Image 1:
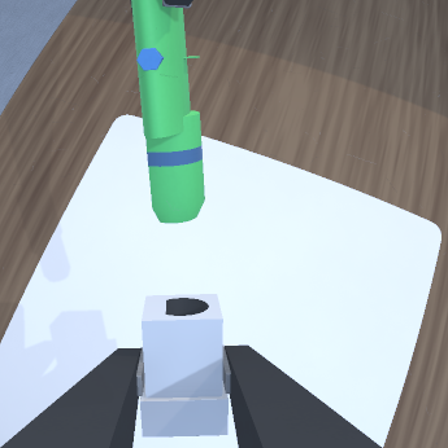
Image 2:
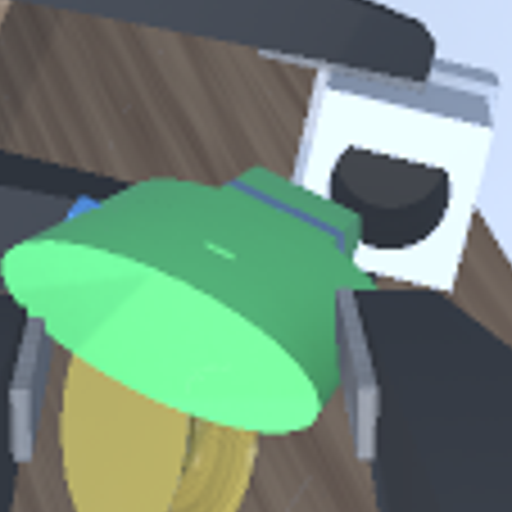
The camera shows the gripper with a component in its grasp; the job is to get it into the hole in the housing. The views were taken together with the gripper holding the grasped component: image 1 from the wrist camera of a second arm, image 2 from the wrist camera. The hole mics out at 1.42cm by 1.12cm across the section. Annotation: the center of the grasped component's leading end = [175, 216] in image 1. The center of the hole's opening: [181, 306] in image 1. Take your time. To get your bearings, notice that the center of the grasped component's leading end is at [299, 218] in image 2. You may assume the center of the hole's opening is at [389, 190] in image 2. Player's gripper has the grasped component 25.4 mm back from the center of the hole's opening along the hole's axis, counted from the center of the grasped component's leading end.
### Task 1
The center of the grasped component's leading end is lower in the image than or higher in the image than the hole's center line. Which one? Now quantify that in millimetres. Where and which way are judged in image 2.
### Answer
2.7 mm higher
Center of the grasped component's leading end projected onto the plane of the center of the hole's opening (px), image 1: [178, 319]
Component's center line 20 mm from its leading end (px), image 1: [169, 130]
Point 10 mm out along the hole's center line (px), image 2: [388, 211]
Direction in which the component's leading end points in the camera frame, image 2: [0.30, -0.17, 0.94]
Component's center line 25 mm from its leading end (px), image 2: [243, 265]
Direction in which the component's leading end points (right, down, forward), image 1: [0.08, 0.86, 0.51]

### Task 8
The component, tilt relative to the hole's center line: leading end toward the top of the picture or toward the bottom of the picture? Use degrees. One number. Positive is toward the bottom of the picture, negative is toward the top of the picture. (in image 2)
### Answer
+4.2

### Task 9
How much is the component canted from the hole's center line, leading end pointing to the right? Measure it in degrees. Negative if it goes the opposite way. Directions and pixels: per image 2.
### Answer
+8.2

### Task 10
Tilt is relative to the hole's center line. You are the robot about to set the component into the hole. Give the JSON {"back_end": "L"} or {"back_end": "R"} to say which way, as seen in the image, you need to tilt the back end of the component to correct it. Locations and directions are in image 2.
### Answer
{"back_end": "R"}

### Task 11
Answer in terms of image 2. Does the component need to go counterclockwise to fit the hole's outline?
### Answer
Yes

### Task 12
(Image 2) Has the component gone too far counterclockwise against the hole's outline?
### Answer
No
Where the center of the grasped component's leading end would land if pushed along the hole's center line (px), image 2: [312, 165]
